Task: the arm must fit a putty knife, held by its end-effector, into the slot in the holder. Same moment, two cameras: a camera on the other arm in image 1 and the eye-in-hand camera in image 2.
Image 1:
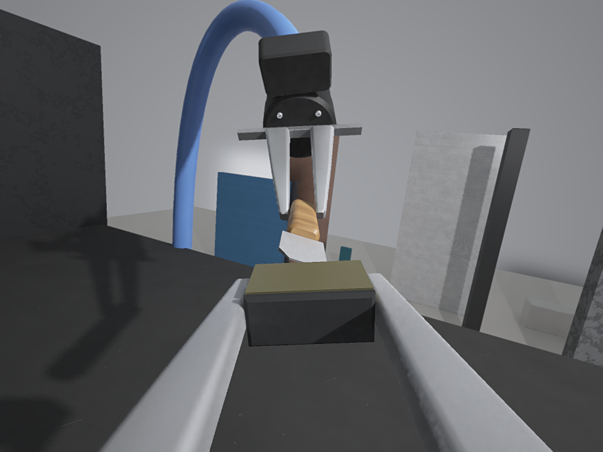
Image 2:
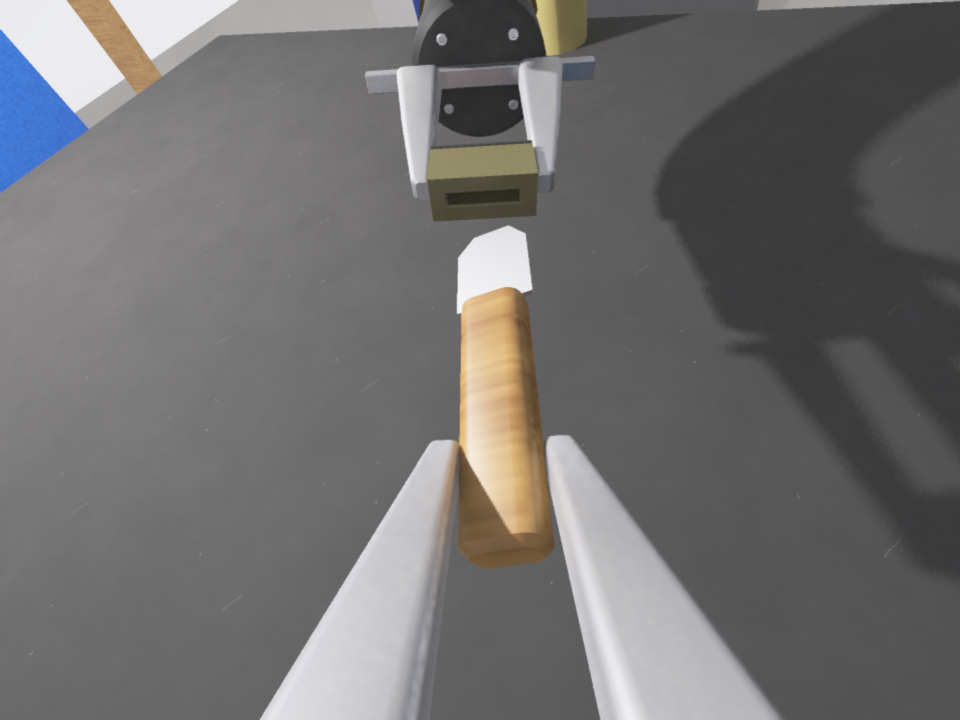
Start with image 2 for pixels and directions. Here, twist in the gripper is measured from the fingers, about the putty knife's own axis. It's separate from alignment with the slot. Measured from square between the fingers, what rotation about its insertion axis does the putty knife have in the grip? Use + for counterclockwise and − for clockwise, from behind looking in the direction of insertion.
20°
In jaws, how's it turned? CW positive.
-20°
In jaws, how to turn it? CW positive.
+20°
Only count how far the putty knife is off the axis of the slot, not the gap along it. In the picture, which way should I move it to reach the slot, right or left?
left
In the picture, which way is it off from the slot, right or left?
right
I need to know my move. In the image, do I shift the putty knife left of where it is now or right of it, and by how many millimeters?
Left of it, 2.3 mm
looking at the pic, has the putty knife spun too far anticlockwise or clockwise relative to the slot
anticlockwise
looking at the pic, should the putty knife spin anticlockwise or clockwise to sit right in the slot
clockwise
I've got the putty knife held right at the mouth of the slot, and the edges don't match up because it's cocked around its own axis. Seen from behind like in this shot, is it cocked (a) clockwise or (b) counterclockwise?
b
